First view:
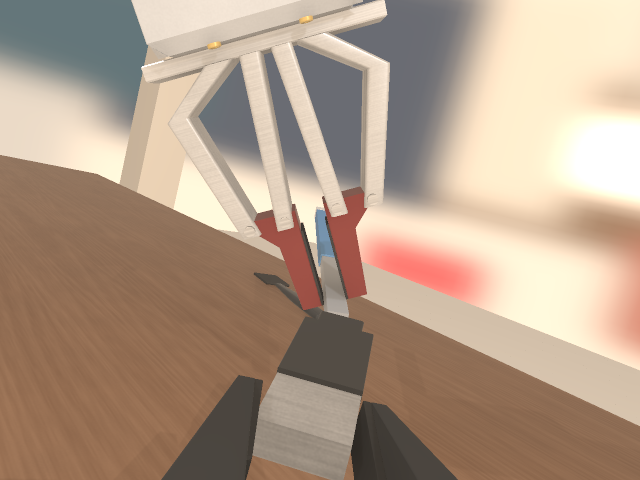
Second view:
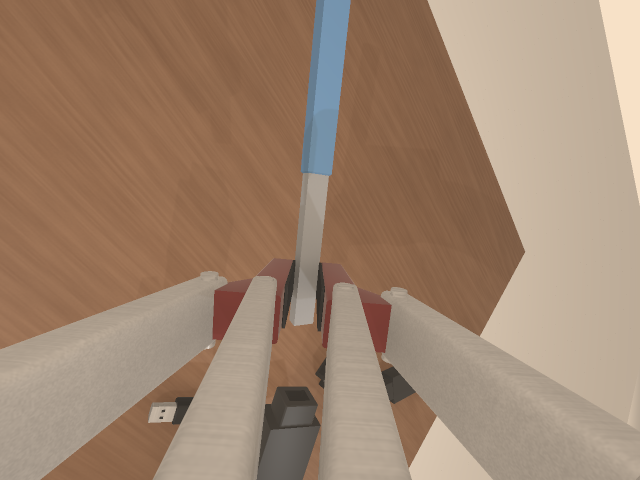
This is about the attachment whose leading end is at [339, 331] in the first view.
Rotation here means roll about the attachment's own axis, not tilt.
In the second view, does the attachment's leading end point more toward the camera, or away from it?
toward
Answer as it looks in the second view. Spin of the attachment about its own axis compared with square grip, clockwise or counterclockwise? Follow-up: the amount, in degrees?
5 deg clockwise
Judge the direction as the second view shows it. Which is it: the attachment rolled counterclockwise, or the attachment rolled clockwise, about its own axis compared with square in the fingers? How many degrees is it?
5 deg clockwise
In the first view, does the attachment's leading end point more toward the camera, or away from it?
away
